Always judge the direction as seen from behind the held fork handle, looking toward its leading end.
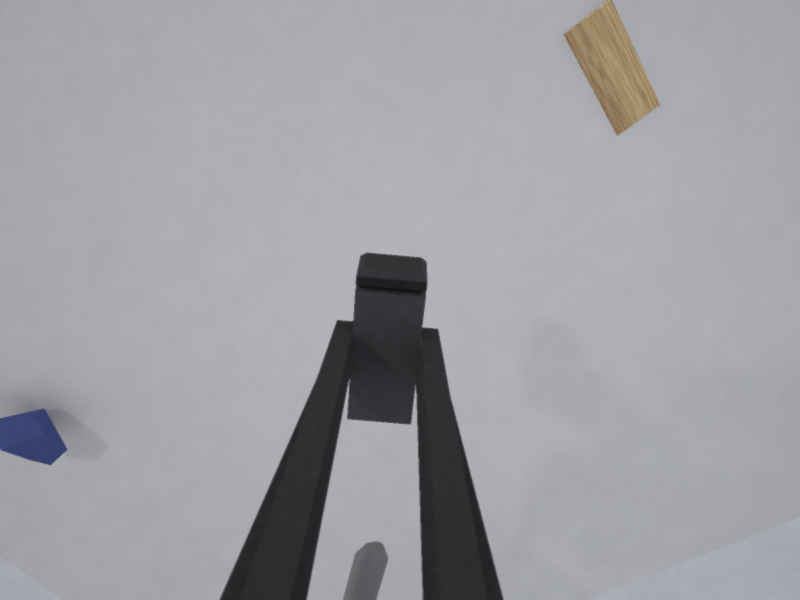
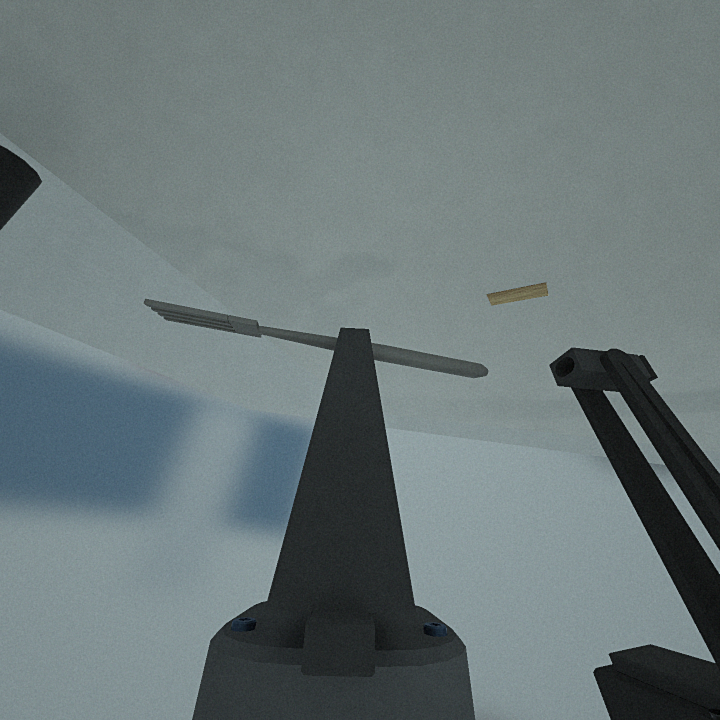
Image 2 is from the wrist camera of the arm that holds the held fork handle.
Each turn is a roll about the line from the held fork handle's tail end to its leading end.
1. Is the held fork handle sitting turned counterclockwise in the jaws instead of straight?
No
